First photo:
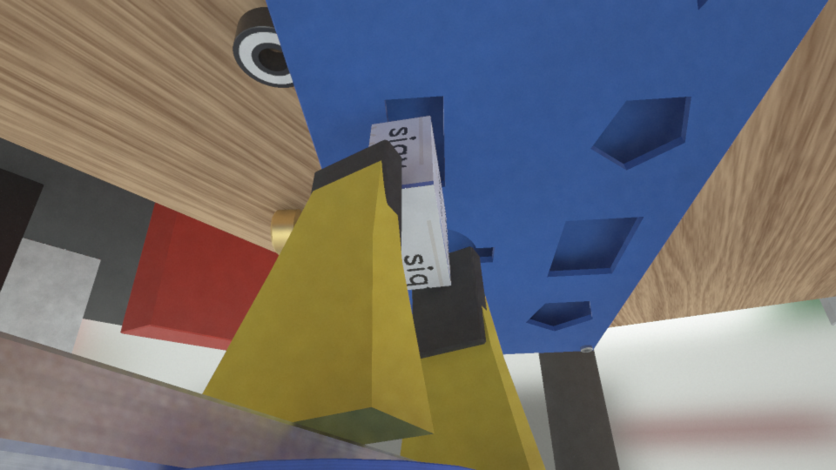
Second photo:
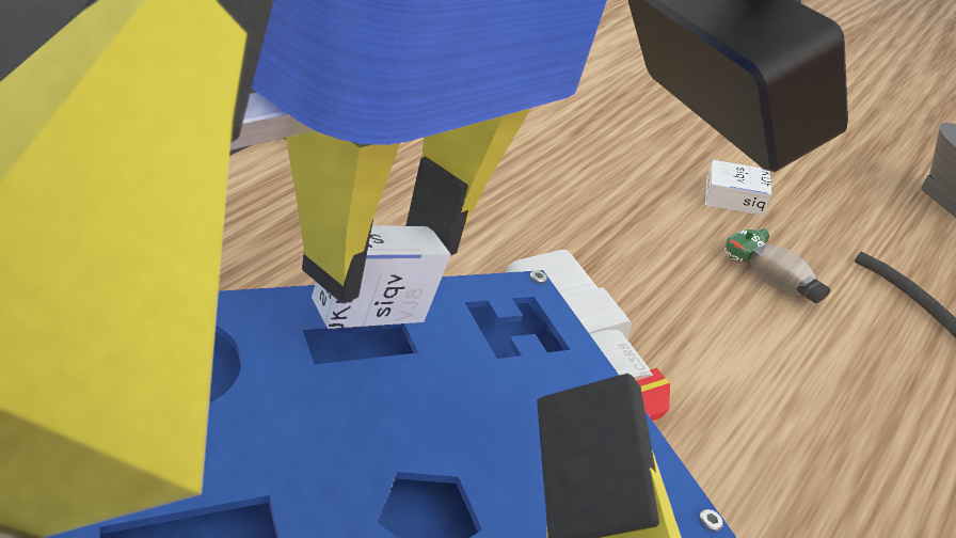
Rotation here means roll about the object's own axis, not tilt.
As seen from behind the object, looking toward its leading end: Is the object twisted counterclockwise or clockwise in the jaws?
clockwise
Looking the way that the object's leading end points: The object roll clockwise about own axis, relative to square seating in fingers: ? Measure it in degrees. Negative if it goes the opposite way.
20
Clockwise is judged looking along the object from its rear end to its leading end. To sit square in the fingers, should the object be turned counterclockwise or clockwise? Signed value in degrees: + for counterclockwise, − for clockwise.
20
